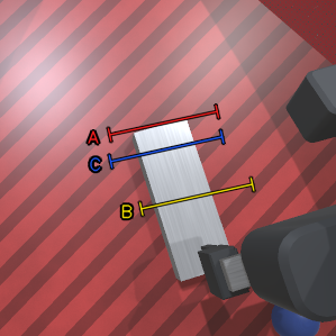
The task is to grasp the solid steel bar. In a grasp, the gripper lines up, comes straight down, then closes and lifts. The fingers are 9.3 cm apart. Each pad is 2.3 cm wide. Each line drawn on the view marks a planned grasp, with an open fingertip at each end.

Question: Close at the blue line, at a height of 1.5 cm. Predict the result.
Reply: It swings in the fingers, since they grip too far from its center of mass.
